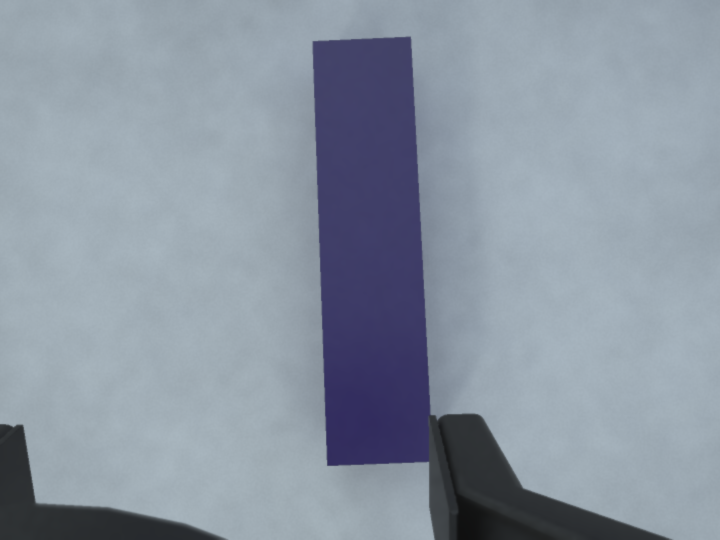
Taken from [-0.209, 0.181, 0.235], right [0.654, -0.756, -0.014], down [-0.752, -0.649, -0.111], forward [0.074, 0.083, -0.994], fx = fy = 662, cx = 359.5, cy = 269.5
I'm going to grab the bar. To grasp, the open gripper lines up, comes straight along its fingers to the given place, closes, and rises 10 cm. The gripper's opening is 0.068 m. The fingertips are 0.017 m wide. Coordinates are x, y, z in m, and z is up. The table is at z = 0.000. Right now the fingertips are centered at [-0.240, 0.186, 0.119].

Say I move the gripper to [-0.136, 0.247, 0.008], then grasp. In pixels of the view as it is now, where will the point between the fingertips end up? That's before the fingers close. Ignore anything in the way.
[363, 67]

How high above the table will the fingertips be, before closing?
0.008 m

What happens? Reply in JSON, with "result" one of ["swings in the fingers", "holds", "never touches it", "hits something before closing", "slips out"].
{"result": "holds"}

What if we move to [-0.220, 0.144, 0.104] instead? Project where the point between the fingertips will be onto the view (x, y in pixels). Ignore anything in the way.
[482, 518]

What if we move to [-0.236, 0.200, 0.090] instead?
[223, 382]

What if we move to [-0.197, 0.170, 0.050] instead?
[426, 338]
